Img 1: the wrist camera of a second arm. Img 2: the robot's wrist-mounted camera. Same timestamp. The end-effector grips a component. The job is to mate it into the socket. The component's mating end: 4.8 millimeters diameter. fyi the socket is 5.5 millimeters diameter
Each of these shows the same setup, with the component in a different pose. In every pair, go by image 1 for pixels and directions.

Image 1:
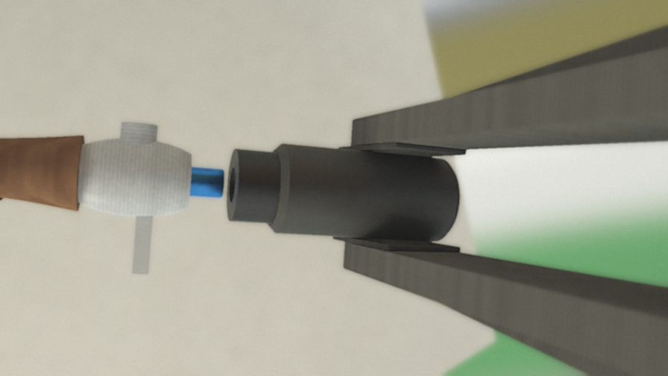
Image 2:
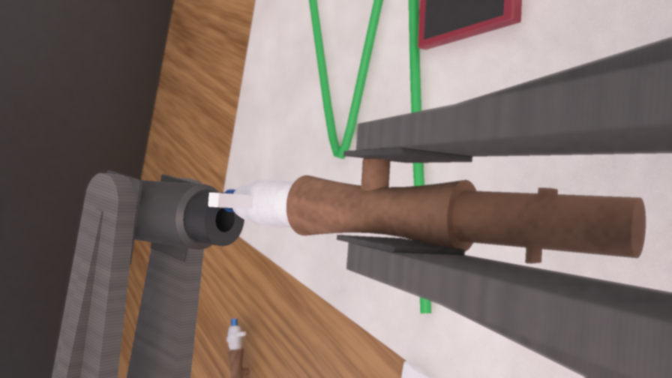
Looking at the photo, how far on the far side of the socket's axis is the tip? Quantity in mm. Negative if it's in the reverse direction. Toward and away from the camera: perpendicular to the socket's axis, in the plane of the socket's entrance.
4.2
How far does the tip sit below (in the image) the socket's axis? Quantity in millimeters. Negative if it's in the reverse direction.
-0.1
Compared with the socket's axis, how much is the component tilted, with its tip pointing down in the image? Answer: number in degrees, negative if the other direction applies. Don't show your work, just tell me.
0.0
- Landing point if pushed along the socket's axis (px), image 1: (228, 184)
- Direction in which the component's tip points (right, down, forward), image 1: [0.95, 0.07, 0.29]
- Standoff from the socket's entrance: 0.9 mm

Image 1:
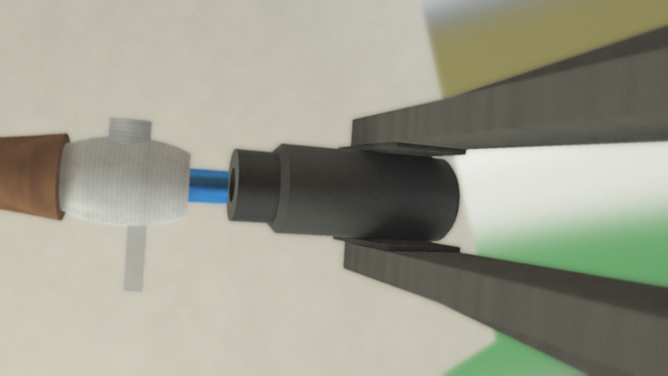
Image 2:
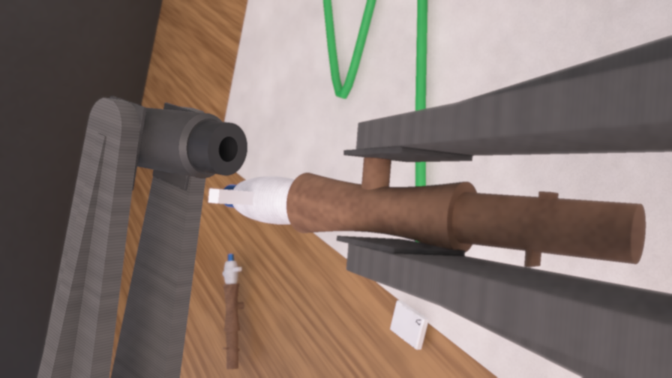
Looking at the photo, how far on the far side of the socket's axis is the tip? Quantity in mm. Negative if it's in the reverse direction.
-9.7
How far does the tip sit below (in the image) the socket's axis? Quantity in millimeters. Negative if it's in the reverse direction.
0.4
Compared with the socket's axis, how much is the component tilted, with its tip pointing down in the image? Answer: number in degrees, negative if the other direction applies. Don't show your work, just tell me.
-0.4
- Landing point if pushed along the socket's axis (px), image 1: (242, 188)
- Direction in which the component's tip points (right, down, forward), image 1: [0.97, 0.07, 0.23]
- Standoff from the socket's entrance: 2.1 mm

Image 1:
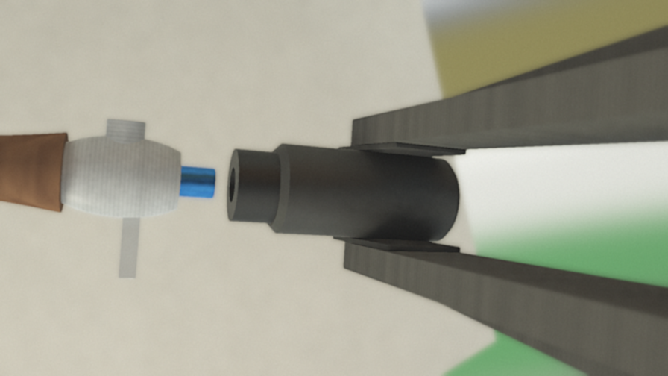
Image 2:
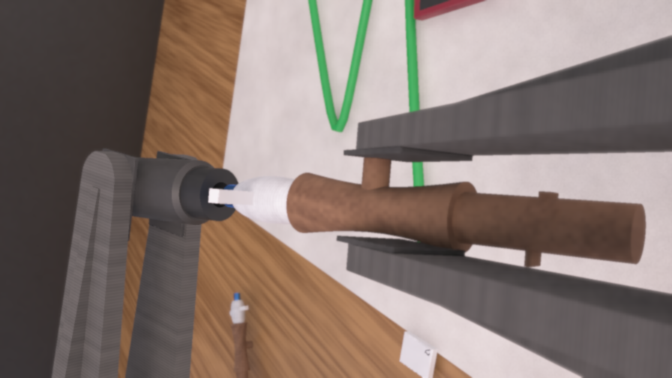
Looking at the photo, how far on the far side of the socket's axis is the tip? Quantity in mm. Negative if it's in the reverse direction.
0.0
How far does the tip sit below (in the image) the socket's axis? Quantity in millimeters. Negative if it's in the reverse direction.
0.0
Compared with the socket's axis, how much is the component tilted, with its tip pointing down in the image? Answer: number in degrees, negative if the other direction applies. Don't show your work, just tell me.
0.0
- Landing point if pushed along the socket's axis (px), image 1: (232, 184)
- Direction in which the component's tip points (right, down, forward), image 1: [0.95, 0.07, 0.31]
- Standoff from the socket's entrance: 2.8 mm
